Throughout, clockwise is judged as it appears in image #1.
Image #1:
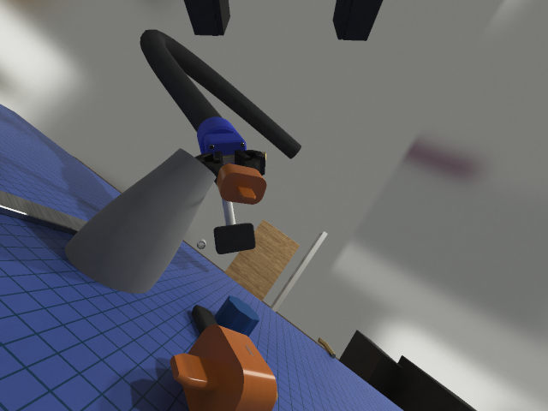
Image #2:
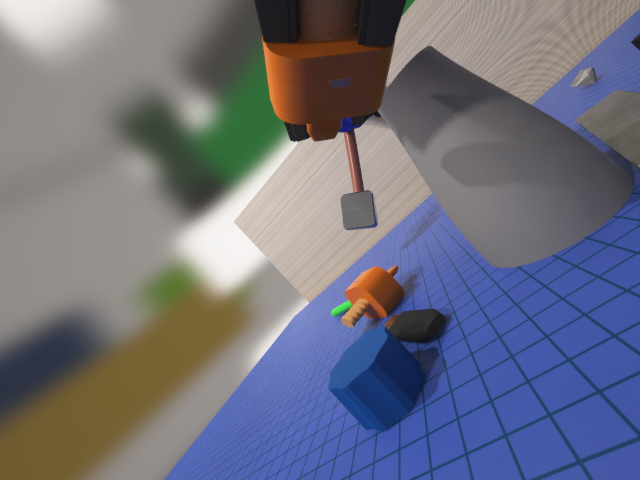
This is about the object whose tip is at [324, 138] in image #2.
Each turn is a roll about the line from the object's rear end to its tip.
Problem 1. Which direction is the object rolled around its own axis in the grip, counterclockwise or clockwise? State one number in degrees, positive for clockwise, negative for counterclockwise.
18
